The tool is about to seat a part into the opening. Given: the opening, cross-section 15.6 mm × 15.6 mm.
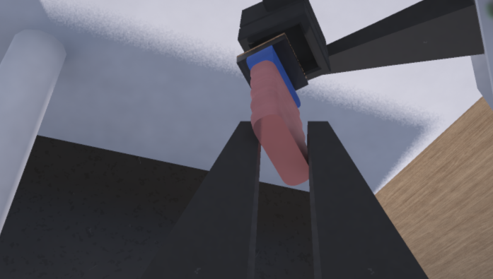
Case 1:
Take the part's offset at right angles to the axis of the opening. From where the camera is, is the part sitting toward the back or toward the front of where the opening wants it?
back
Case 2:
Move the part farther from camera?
No
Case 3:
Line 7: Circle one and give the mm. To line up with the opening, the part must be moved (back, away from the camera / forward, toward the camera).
Forward, toward the camera, 1.0 mm
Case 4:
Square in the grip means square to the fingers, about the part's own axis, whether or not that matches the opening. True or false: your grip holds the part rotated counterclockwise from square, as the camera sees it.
True
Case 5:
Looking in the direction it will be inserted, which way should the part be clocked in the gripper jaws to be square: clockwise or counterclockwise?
Clockwise
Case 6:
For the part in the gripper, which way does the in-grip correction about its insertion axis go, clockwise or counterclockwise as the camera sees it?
clockwise
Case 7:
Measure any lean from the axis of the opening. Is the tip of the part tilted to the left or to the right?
The tip is tilted to the left.
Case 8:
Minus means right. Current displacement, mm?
4.2 mm
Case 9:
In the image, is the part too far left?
Yes
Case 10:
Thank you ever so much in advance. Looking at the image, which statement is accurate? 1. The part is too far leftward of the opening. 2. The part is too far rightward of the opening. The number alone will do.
1
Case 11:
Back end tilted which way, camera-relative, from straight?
Toward the camera.
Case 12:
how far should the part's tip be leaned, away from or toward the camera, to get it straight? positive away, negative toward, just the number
-9.4°
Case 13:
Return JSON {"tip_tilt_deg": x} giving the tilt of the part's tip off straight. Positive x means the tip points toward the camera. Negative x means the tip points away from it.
{"tip_tilt_deg": -9.4}
